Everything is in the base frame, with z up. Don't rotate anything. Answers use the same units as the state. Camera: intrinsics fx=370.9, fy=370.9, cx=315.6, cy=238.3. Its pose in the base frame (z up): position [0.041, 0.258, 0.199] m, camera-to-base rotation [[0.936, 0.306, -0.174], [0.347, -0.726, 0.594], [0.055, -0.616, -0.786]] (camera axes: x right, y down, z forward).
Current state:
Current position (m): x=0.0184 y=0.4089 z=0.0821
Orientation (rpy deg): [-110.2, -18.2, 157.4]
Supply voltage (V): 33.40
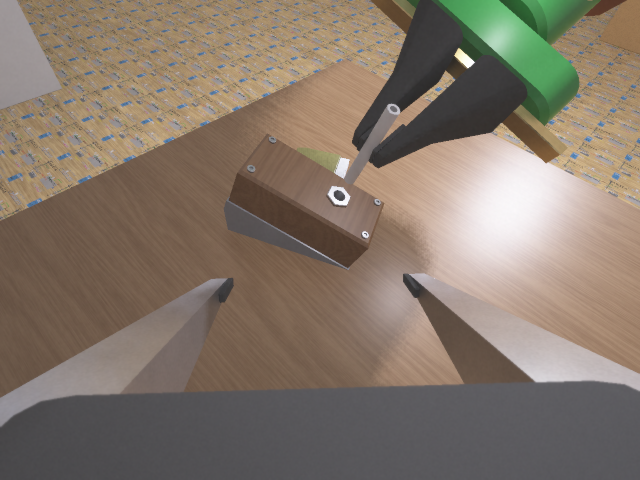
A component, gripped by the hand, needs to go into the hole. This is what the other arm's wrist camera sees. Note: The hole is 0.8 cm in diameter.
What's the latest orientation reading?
[-110.2, -18.2, 157.4]
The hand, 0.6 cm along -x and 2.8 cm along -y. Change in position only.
x=-0.0060 y=-0.0280 z=0.0000
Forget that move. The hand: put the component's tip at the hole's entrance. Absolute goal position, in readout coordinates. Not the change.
x=0.0138 y=0.4095 z=0.0668
